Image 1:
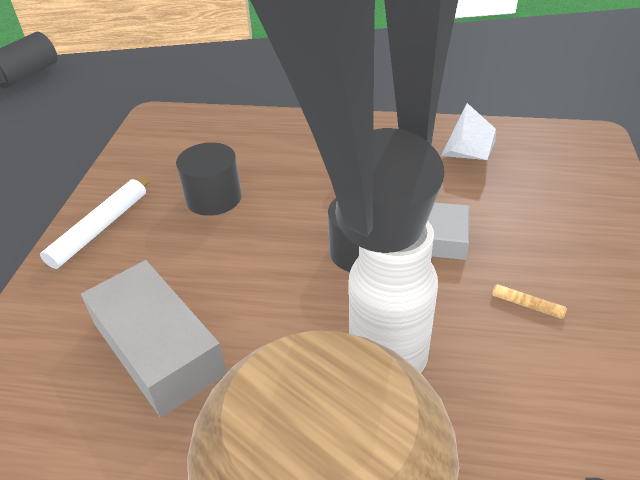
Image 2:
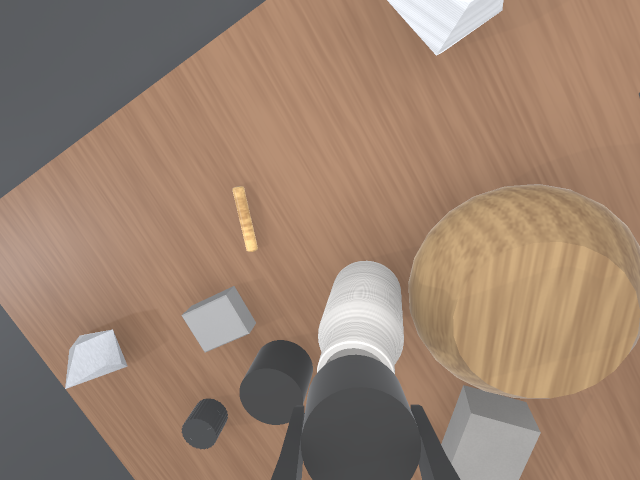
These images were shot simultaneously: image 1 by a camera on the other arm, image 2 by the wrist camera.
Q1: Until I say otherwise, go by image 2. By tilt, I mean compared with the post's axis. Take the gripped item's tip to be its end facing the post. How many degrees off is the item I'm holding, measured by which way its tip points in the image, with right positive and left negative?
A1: -6°
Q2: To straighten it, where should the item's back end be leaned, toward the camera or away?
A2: It should be leaned away from the camera.
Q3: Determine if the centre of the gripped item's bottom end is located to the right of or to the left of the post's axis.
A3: right
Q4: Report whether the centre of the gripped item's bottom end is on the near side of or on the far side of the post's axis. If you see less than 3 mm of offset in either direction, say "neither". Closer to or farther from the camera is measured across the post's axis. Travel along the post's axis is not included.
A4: far side
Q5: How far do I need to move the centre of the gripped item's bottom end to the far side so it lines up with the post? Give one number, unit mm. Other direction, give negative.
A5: -5.4
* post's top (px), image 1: (396, 230)
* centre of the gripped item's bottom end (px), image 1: (380, 214)
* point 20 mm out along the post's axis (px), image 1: (399, 177)
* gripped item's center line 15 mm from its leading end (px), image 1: (389, 183)
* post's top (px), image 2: (355, 376)
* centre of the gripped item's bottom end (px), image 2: (355, 402)
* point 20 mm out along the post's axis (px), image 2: (348, 425)
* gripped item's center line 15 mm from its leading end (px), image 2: (358, 428)
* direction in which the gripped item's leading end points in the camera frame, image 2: [0.03, -0.05, 1.00]
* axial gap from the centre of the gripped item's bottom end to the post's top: 4.0 mm
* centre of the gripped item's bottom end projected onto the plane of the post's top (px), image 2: (356, 393)
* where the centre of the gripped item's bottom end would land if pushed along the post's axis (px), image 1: (380, 224)
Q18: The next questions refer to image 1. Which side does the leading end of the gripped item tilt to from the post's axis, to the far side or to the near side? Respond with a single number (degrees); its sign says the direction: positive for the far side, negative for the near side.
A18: 14
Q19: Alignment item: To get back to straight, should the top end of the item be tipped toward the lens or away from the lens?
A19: The top end should be tipped 14° away from the lens.
